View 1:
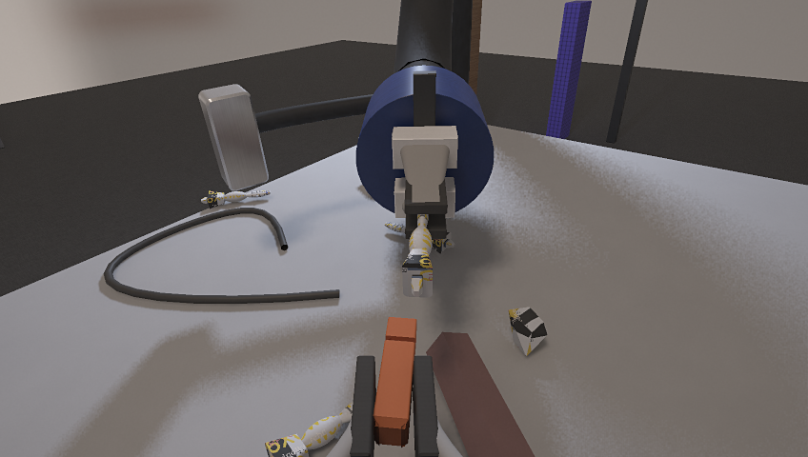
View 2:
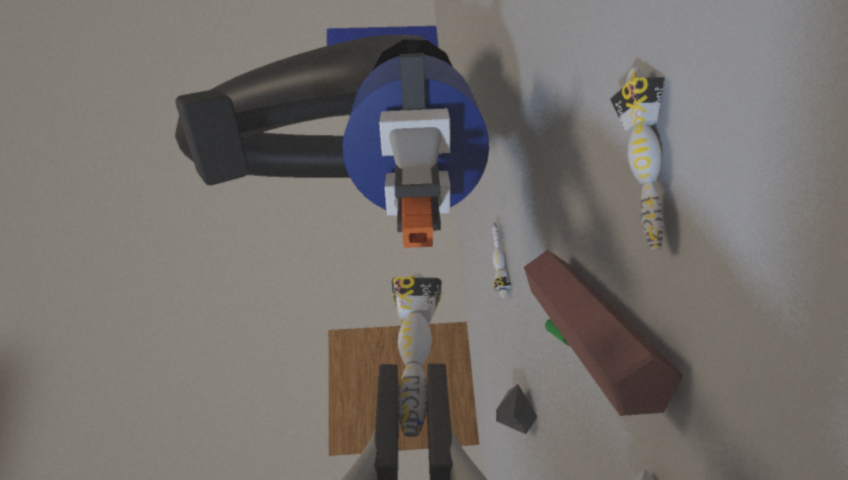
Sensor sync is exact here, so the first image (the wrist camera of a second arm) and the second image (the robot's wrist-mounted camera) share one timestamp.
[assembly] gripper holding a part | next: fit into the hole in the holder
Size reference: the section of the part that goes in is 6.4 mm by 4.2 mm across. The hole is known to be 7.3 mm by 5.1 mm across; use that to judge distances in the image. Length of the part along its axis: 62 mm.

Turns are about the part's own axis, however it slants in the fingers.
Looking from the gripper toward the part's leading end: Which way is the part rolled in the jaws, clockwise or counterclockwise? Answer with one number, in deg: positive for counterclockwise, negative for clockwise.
0
